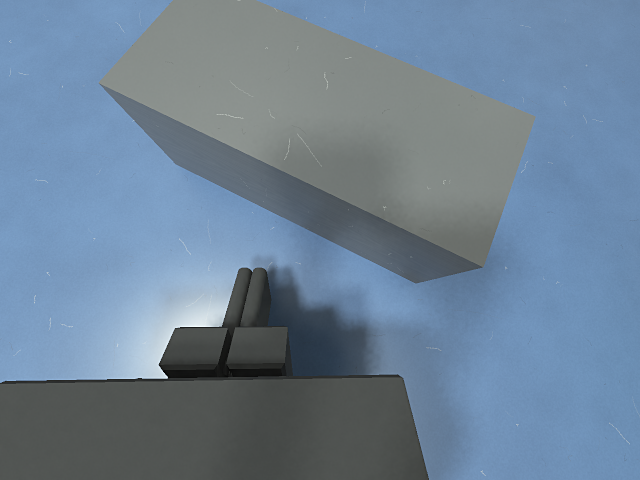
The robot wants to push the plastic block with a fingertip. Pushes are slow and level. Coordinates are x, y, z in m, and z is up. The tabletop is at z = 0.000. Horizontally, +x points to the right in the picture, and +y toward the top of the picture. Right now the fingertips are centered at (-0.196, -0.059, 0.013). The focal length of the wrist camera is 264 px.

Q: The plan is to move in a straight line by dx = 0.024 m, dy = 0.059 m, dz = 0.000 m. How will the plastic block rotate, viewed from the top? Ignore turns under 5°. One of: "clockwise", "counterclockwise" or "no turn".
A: no turn
